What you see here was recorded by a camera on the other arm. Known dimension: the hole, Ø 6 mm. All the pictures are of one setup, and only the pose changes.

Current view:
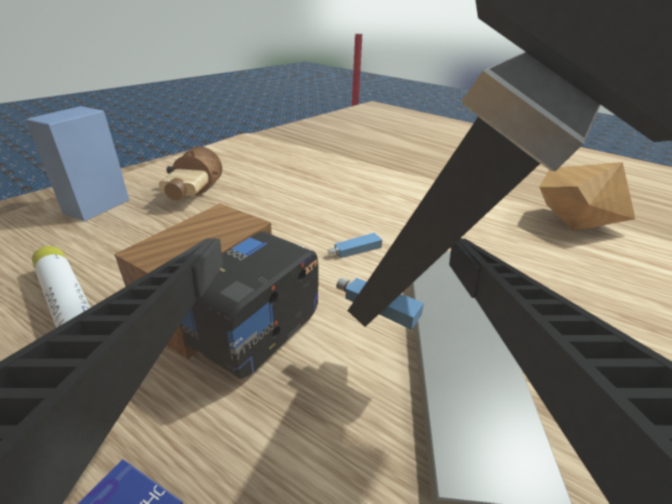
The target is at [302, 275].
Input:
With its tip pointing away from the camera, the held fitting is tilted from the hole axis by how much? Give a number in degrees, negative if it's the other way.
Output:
0
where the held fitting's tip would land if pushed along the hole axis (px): [304, 268]
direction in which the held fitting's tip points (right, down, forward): [-0.84, -0.32, 0.44]
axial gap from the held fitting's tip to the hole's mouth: 19 mm

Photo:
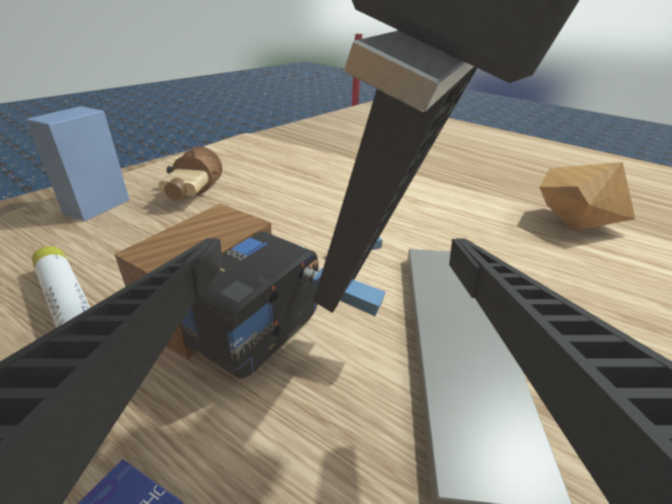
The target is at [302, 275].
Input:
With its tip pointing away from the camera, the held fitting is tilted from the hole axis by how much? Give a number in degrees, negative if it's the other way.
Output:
-14
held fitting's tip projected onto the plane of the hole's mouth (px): [302, 271]
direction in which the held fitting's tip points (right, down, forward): [-0.91, -0.35, 0.21]
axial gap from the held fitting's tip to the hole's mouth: 1 mm

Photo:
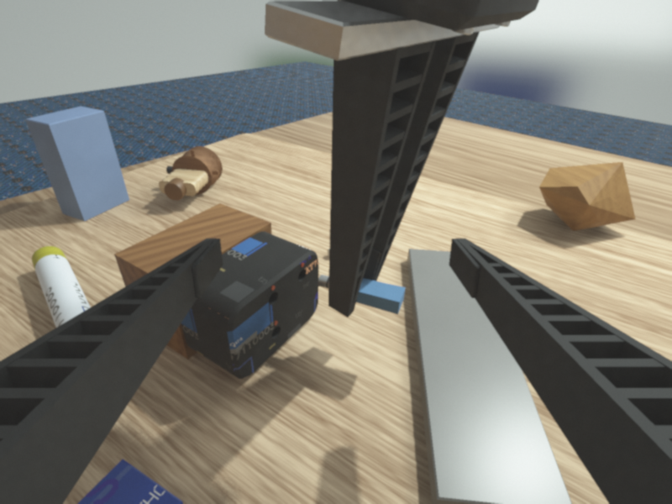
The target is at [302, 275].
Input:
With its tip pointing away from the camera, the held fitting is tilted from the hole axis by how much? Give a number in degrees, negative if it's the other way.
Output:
-9
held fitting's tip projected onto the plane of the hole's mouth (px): [302, 272]
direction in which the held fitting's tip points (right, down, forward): [-0.94, -0.21, 0.28]
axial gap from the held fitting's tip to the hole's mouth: 10 mm

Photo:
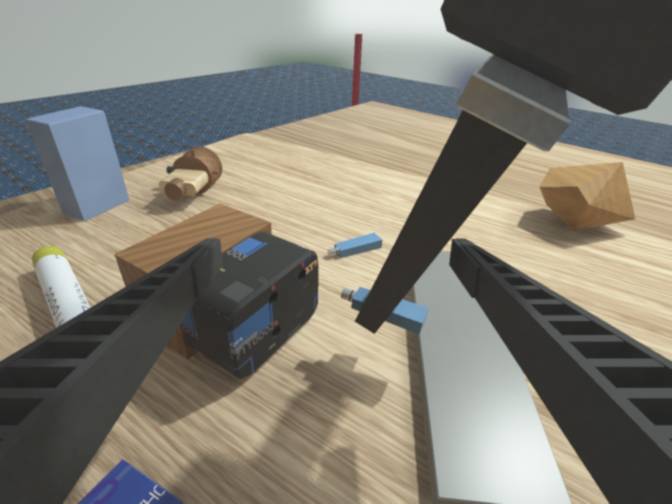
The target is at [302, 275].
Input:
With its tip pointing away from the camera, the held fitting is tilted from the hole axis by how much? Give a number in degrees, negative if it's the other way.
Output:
-8
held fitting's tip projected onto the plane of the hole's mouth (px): [305, 276]
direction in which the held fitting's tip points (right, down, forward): [-0.91, -0.29, 0.31]
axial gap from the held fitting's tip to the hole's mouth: 21 mm

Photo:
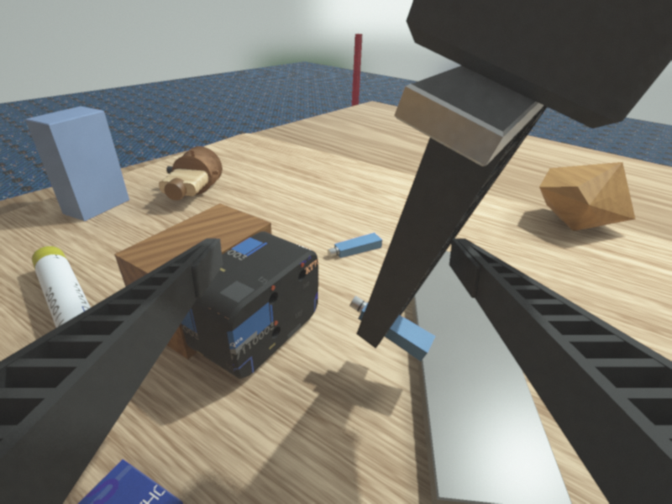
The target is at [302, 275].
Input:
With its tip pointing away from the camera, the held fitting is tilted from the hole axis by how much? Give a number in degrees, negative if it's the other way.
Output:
-15
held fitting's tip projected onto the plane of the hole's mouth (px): [302, 278]
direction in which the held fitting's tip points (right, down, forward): [-0.83, -0.51, 0.22]
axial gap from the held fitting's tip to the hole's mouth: 27 mm

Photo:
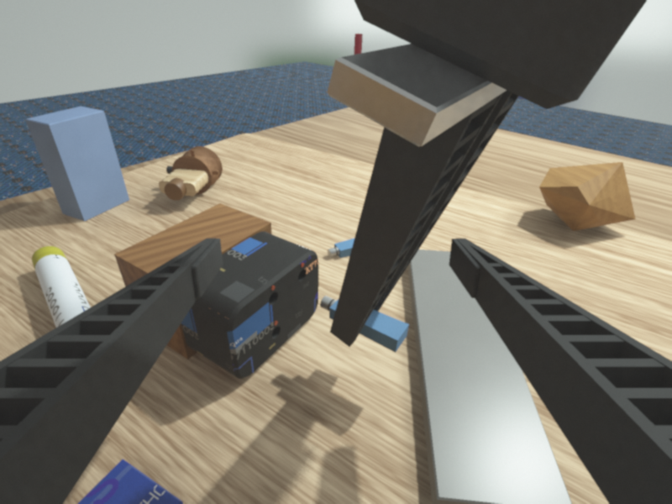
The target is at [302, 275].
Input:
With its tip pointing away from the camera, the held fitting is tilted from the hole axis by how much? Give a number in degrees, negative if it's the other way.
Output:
-1
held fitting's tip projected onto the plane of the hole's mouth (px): [291, 286]
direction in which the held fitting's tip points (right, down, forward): [-0.84, -0.33, 0.43]
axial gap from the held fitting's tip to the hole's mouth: 17 mm

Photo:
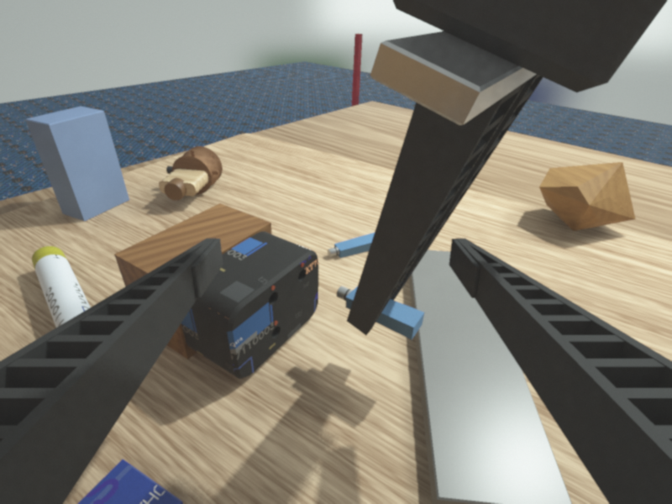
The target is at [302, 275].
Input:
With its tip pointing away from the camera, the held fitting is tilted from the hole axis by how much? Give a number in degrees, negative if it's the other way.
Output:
0
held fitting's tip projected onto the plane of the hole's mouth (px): [302, 275]
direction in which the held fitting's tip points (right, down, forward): [-0.83, -0.32, 0.45]
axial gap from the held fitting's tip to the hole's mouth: 20 mm

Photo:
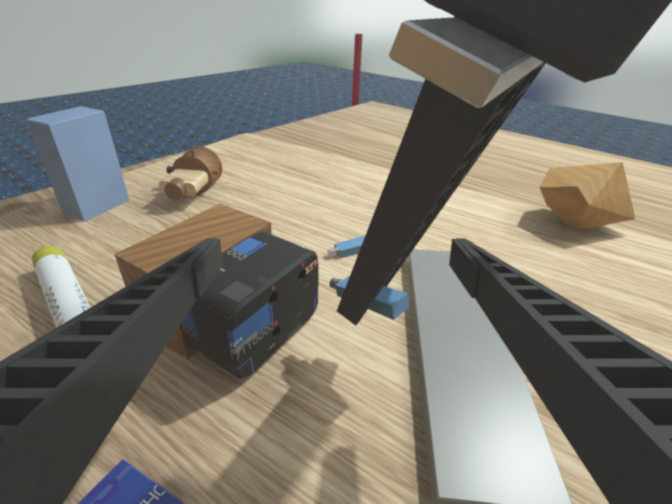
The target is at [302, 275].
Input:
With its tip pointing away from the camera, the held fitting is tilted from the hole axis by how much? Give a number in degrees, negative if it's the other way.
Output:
16
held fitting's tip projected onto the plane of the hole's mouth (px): [307, 271]
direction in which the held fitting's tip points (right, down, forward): [-0.71, -0.20, 0.67]
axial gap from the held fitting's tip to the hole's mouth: 15 mm
